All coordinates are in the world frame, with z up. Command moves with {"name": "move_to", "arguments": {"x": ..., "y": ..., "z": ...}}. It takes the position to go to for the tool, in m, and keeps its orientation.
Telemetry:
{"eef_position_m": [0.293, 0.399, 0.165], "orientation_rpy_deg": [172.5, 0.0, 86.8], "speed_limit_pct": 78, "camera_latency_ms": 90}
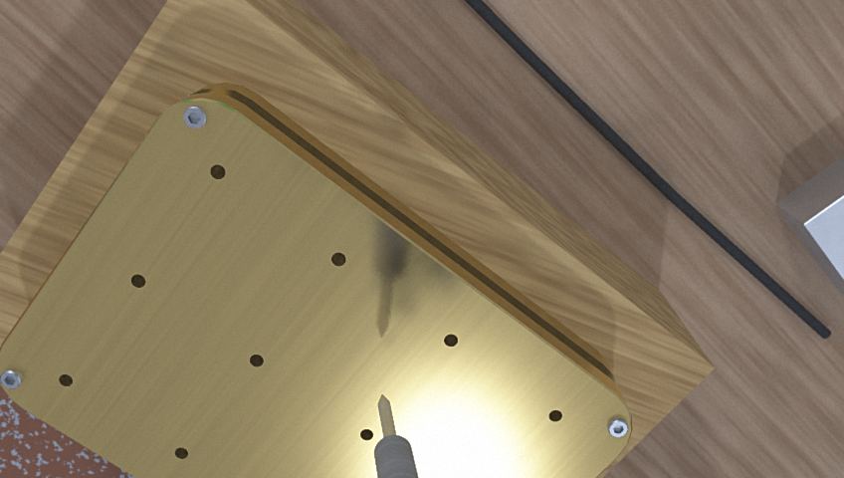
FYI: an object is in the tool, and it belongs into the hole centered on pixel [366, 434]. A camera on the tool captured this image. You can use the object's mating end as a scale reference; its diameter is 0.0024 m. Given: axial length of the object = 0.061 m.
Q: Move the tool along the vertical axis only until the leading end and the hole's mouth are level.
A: {"name": "move_to", "arguments": {"x": 0.293, "y": 0.399, "z": 0.155}}
